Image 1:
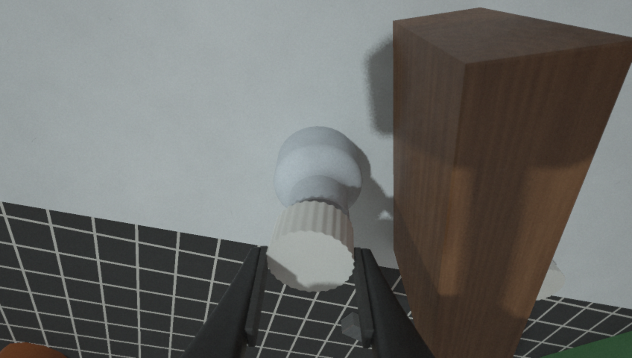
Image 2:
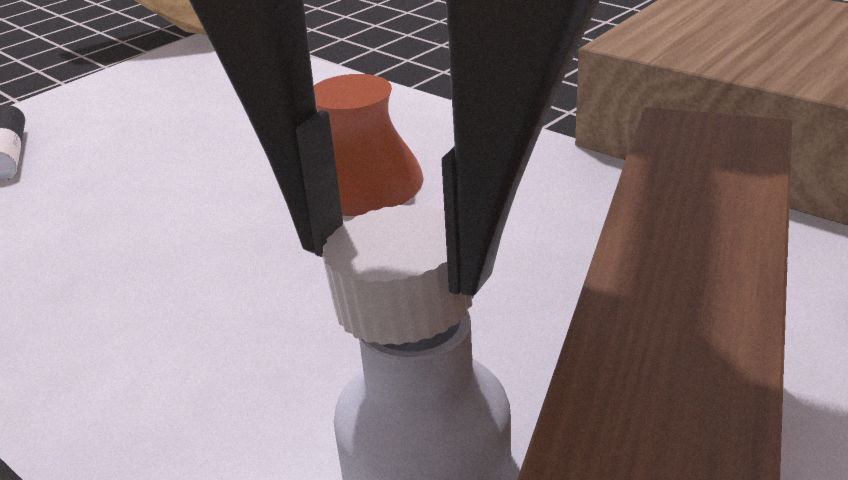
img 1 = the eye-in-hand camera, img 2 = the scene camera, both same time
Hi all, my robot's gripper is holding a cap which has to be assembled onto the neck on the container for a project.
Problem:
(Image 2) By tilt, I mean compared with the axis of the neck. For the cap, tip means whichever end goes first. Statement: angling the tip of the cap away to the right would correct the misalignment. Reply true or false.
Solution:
false

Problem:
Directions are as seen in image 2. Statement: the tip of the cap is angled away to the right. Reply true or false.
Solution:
true

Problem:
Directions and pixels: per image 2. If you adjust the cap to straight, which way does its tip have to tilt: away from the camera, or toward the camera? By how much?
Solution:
Away from the camera, 3 degrees

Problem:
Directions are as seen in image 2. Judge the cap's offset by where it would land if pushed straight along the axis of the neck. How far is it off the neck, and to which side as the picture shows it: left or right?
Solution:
2 mm to the left

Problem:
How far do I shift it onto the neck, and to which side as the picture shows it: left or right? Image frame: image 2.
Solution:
2 mm to the right

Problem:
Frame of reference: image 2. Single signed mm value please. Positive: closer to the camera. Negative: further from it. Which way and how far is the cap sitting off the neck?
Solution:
-1

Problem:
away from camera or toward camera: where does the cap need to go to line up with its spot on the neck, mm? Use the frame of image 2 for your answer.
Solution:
toward camera, 1 mm

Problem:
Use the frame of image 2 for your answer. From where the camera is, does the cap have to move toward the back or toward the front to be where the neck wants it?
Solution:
front
